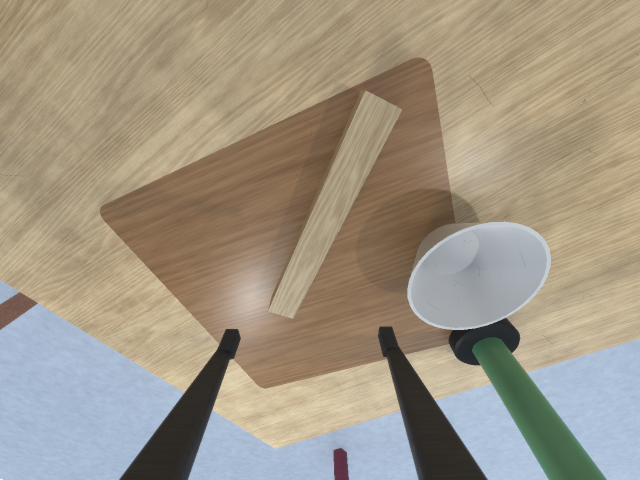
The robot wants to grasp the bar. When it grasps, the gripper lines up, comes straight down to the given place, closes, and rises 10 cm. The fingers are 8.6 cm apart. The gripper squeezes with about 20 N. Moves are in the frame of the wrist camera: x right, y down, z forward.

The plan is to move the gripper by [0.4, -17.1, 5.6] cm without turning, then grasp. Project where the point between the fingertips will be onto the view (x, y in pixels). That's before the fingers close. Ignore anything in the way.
[316, 107]

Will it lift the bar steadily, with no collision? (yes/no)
no

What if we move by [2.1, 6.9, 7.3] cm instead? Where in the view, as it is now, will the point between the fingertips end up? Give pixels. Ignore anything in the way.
[334, 376]

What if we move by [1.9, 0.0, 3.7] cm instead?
[336, 314]

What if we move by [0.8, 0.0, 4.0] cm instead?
[321, 313]

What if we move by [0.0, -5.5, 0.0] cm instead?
[308, 244]

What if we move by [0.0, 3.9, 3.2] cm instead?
[310, 368]

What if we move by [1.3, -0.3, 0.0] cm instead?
[329, 327]

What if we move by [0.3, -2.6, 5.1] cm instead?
[315, 277]
